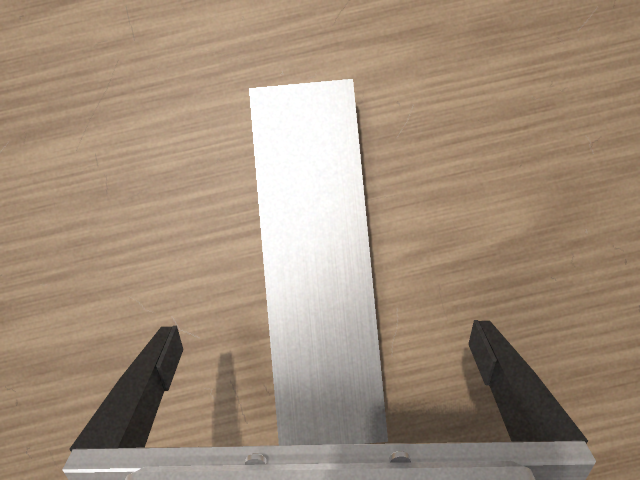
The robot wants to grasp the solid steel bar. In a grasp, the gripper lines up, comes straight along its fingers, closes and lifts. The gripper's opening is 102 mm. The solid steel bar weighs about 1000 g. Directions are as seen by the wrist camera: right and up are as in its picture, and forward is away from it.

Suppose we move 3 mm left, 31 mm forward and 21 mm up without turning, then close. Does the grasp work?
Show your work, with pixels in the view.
Open fingertips: (198, 270) and (437, 265)
Their height above the table: 16 mm
Way in: clear.
The fingers overlap it by 8 mm from their tips.
Width at the pads: 45 mm
Once gripped, the pads press on it about 5° from head-on.
Weight: about 1000 g
Center of mass: (317, 260)
The pads can hold that.
Answer: Yes

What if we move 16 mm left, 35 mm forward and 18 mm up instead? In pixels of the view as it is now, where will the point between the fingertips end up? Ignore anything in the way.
(286, 274)

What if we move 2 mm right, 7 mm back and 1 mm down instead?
(332, 343)
